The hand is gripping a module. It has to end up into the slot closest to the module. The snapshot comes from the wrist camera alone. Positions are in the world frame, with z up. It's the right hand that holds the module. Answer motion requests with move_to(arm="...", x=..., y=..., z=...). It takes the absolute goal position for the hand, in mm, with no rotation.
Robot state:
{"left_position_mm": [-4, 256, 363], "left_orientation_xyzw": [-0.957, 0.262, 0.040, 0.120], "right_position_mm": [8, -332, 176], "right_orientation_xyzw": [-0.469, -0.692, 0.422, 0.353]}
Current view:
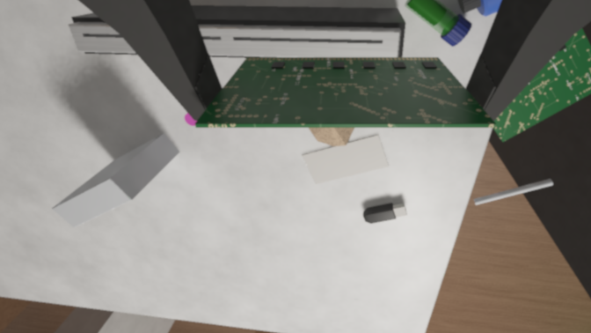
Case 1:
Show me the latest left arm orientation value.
[-0.957, 0.262, 0.040, 0.120]

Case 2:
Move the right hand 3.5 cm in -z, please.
move_to(arm="right", x=8, y=-332, z=141)
